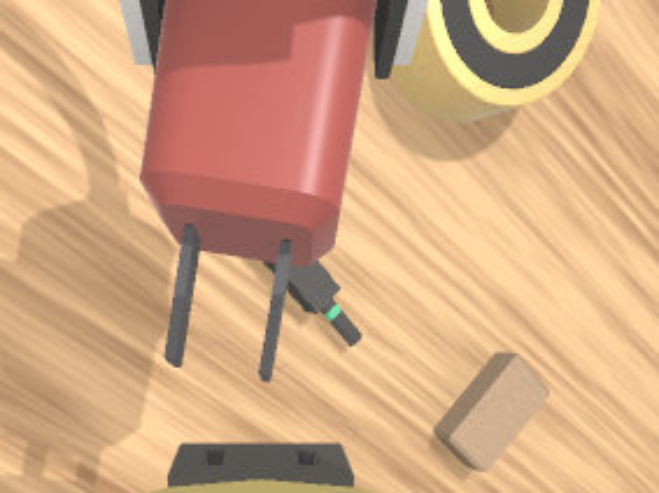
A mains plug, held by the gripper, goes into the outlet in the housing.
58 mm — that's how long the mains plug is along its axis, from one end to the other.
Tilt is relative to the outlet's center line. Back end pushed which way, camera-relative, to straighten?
Toward the camera.

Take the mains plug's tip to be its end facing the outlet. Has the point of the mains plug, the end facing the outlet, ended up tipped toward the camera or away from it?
Toward the camera

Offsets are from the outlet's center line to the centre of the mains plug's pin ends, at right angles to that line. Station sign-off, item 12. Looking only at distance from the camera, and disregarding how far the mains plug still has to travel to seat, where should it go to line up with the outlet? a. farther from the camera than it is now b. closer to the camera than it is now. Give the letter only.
b

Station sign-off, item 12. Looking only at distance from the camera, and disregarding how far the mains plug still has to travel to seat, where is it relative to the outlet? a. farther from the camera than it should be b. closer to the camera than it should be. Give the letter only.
a

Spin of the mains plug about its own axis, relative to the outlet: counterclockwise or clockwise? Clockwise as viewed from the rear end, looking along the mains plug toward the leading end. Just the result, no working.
Clockwise

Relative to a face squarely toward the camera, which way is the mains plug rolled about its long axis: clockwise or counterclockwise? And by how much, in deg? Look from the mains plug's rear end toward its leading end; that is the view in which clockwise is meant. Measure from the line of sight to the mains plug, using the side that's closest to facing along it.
7 degrees clockwise

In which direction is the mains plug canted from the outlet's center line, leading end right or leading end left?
Left

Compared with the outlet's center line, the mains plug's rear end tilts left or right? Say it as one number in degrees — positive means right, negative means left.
+10

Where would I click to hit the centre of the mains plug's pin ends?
(218, 372)

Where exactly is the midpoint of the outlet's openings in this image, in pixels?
(260, 457)

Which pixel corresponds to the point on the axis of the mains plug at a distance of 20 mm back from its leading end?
(242, 221)

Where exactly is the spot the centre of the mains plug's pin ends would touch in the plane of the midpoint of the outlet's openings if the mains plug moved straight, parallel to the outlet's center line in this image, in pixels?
(220, 450)

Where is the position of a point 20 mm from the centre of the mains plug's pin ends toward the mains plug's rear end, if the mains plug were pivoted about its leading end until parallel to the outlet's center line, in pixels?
(215, 211)
